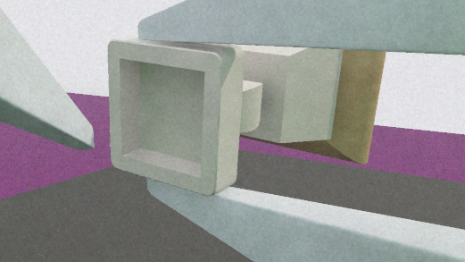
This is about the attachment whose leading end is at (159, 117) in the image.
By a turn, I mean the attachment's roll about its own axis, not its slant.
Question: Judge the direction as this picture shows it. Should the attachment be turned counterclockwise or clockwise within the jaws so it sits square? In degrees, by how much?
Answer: counterclockwise, 4°
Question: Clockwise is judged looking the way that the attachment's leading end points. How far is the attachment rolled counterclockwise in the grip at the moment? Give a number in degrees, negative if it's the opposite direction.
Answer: 4
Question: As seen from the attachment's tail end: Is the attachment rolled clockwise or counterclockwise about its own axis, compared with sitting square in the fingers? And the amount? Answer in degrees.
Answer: counterclockwise, 4°
